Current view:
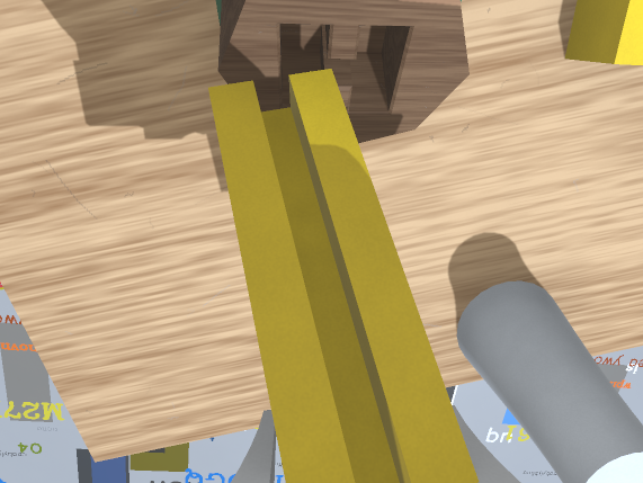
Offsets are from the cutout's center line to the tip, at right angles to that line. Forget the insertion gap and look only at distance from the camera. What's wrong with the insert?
Too far from the camera.
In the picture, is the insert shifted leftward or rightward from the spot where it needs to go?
It's shifted leftward.
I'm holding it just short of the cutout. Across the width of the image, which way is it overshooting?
To the left.
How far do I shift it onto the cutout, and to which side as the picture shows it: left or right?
22.6 mm to the right
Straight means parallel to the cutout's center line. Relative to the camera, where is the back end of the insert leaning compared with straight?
Toward the camera
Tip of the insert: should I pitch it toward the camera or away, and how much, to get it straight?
Toward, 4°
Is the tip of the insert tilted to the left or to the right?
The tip is tilted to the left.
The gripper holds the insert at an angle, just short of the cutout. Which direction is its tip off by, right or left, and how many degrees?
Left, 11 degrees
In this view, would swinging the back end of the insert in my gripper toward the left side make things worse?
No
